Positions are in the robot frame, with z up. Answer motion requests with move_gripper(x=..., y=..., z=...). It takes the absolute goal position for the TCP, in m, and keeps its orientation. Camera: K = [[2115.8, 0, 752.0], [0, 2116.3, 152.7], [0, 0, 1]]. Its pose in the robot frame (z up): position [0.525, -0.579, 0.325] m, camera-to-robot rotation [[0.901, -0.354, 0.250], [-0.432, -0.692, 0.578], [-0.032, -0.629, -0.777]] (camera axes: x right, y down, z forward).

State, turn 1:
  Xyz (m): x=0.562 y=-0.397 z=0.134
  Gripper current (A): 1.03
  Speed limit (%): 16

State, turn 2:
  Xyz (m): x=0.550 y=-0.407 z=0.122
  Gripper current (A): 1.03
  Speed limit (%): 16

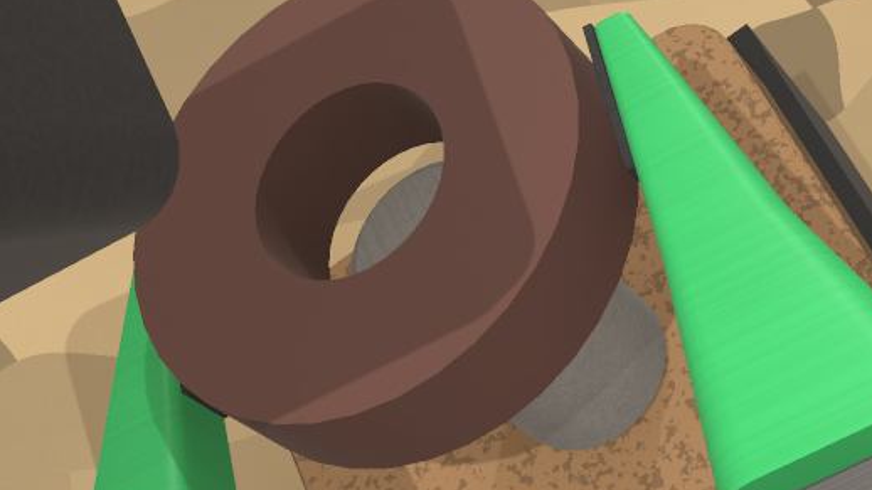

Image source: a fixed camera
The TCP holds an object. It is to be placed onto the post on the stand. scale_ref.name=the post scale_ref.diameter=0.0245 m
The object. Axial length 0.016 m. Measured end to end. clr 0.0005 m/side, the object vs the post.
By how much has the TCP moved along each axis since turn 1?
x=-0.012 y=-0.010 z=-0.012

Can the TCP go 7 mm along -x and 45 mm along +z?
move_gripper(x=0.543, y=-0.407, z=0.167)

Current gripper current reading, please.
1.03 A
